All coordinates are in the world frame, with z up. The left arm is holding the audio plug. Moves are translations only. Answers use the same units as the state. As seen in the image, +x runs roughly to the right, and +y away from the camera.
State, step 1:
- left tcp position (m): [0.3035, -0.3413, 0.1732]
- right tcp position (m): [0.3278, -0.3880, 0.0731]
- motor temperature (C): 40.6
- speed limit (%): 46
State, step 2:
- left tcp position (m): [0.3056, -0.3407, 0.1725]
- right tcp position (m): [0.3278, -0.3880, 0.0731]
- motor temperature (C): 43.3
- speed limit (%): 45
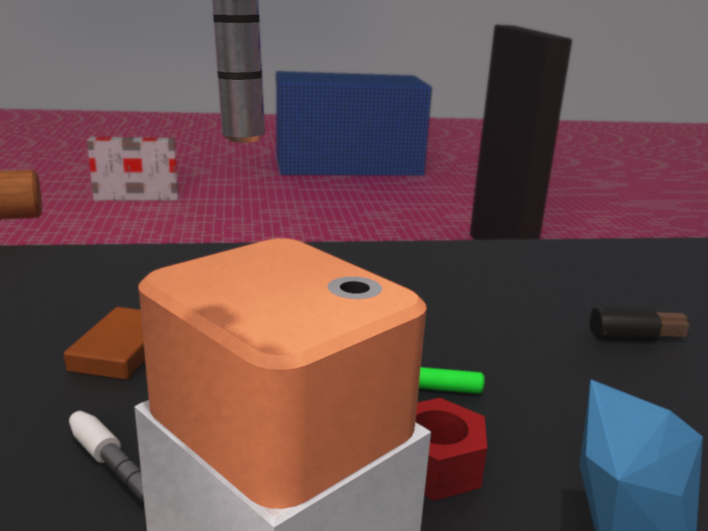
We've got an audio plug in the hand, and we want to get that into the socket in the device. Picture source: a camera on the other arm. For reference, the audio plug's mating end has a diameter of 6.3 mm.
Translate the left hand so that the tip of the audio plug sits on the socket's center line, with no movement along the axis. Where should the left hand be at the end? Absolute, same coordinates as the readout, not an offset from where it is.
[0.3203, -0.3046, 0.1725]
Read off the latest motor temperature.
43.3 C
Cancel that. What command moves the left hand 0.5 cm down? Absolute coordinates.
[0.3056, -0.3407, 0.1675]
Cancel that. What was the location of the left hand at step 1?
[0.3035, -0.3413, 0.1732]
